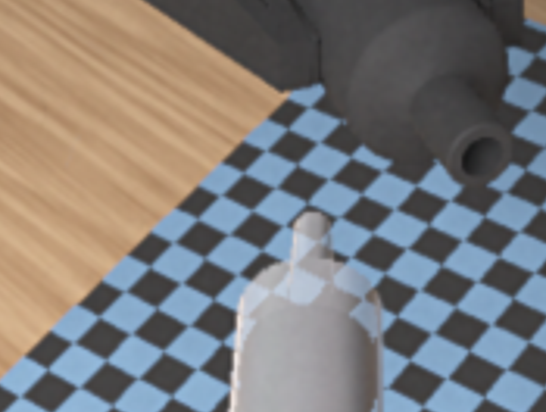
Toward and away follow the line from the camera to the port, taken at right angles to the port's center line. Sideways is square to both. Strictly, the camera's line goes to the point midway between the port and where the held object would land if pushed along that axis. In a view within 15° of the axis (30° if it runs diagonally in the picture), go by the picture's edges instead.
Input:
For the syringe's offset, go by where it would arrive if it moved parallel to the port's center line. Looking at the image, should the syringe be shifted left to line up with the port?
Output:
No

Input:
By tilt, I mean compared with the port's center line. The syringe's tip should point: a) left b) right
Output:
a

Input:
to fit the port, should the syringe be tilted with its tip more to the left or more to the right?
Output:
left

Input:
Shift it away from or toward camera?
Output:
Away
